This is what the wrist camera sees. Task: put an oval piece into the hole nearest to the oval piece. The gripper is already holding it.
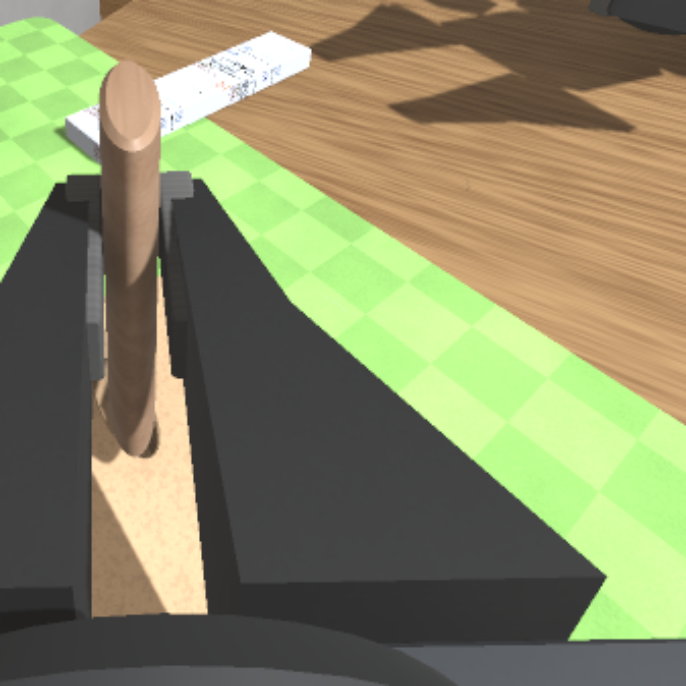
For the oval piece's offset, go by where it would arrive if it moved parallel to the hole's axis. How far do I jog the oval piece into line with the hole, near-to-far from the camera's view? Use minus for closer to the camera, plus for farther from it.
+5.2 mm
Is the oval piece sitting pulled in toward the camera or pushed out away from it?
Pulled in toward the camera, 5.2 mm.
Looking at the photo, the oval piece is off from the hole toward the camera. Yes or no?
Yes
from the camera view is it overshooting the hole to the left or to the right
to the right
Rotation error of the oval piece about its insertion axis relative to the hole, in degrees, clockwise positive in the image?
+23
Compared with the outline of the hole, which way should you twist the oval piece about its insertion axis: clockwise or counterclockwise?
Twist it counterclockwise.
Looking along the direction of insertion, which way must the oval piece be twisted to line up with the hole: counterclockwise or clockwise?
counterclockwise
